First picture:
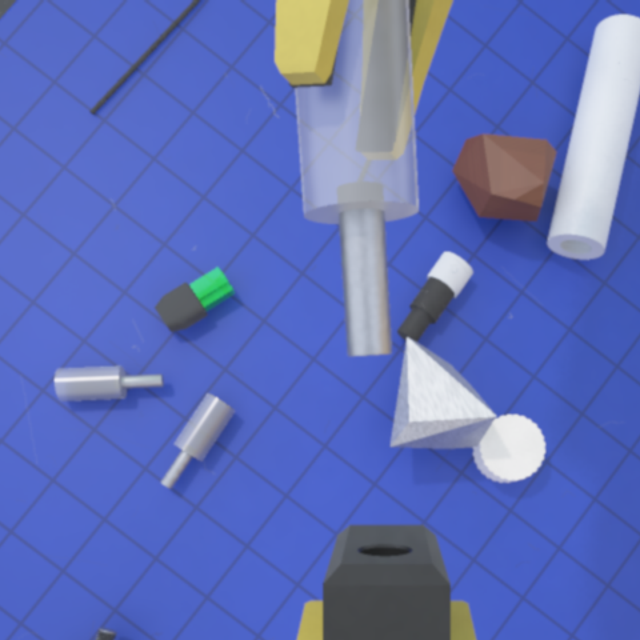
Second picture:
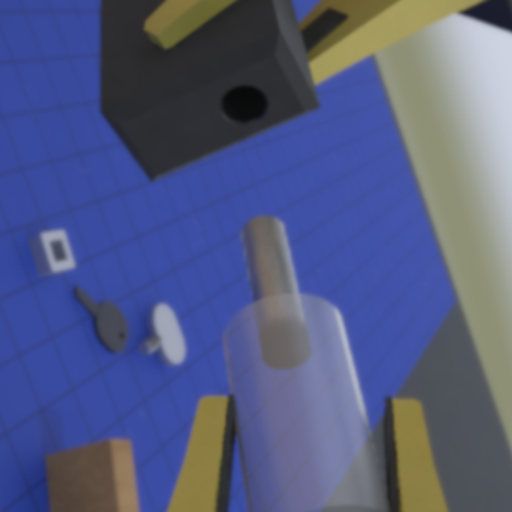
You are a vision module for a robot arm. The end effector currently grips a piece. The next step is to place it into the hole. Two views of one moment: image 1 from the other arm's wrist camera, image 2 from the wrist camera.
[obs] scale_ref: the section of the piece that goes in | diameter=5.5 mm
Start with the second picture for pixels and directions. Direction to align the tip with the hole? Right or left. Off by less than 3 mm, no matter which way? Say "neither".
neither
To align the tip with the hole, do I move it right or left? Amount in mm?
0 mm
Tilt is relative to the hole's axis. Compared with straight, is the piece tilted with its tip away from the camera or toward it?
It's tilted with its tip toward the camera.
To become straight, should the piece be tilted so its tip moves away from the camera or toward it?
It should be tilted so its tip moves away from the camera.
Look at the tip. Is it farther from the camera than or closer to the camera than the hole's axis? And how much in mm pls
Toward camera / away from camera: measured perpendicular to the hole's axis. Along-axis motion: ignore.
Farther, 2 mm
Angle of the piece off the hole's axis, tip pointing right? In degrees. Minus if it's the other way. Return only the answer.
-1
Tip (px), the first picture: (369, 355)
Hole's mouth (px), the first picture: (385, 550)
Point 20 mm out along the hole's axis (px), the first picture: (385, 388)
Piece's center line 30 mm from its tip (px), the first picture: (354, 94)
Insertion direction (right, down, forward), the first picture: [0.00, 0.99, 0.13]
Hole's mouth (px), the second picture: (244, 105)
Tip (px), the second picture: (262, 230)
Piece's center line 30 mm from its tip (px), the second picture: (303, 432)
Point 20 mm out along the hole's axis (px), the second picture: (259, 197)
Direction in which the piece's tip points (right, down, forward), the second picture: [-0.18, -0.71, 0.68]
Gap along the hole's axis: 24 mm
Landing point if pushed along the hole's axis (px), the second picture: (243, 117)
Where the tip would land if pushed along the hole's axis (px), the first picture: (370, 548)
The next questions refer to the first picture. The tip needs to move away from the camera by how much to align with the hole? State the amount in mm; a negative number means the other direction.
-1
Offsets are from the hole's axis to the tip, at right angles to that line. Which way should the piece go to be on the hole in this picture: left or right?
right
